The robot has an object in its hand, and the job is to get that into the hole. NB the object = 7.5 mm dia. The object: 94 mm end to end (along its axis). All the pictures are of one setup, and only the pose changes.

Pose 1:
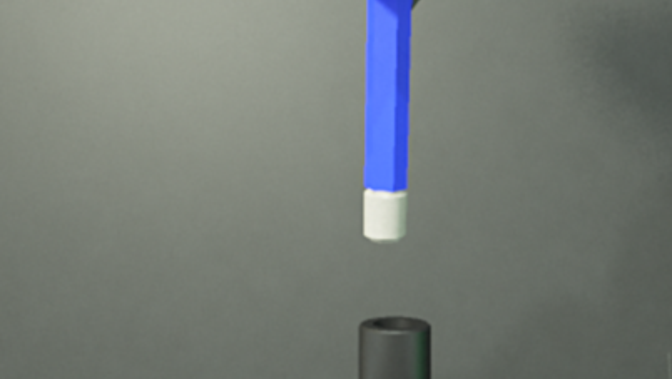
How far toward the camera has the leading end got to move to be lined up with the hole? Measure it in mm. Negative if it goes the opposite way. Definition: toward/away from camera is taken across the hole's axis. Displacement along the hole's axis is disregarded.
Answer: 0.6

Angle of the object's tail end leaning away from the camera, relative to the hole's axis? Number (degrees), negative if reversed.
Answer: -11.3
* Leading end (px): [385, 238]
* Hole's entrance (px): [394, 323]
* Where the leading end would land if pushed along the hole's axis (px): [384, 322]

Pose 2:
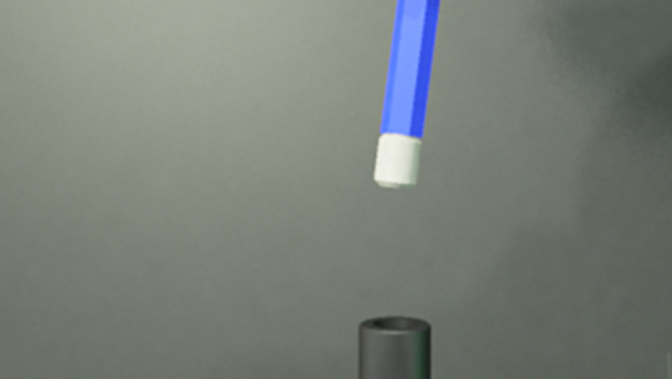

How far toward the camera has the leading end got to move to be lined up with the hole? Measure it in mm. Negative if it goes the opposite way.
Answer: 0.0

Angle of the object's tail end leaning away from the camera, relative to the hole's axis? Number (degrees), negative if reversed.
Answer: -1.9
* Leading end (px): [394, 187]
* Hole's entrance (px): [394, 323]
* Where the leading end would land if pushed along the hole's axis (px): [394, 323]

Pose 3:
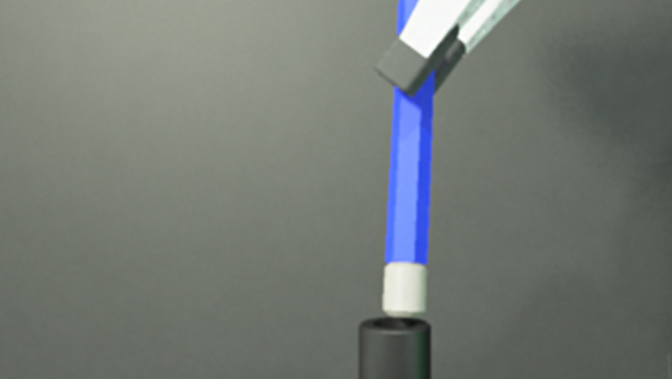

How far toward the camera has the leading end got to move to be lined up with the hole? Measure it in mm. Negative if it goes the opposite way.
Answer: -0.5

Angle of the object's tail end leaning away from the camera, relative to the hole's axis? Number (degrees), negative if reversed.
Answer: 10.7
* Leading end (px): [404, 316]
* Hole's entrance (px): [394, 323]
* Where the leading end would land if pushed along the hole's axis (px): [404, 324]

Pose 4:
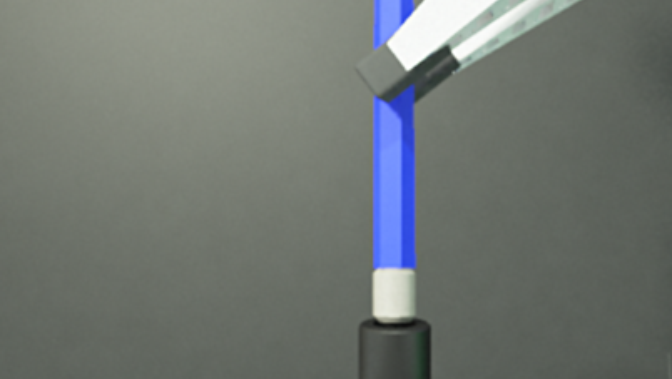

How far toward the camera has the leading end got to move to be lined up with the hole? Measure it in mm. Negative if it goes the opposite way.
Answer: -0.1

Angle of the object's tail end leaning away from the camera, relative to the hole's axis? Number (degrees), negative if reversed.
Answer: 7.1
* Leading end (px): [394, 320]
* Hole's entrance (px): [394, 323]
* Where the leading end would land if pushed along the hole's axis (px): [394, 323]

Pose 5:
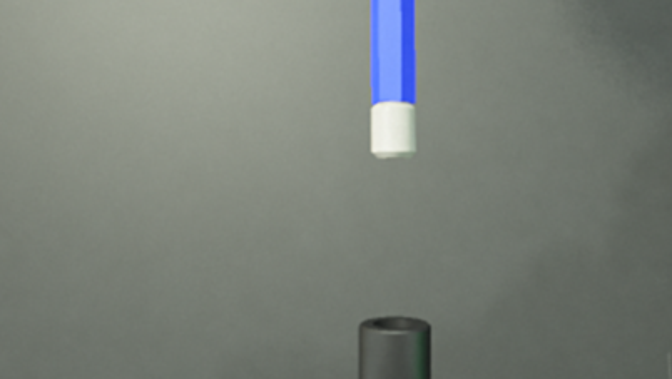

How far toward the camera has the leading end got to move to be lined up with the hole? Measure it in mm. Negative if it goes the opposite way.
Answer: -5.1

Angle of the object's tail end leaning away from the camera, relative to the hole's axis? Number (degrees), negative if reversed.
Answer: 1.1
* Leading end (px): [394, 158]
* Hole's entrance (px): [394, 323]
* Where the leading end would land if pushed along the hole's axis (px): [393, 329]

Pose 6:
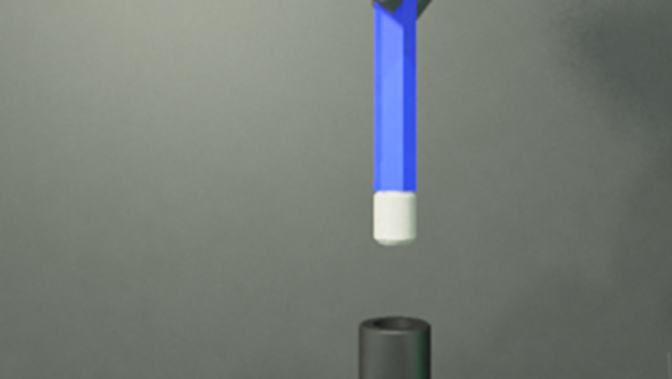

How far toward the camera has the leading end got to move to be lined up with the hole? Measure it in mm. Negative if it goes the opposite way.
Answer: 0.0

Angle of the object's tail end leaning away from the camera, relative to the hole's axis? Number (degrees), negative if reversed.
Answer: 0.0
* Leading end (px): [395, 243]
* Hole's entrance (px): [394, 323]
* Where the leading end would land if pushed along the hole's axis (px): [394, 323]
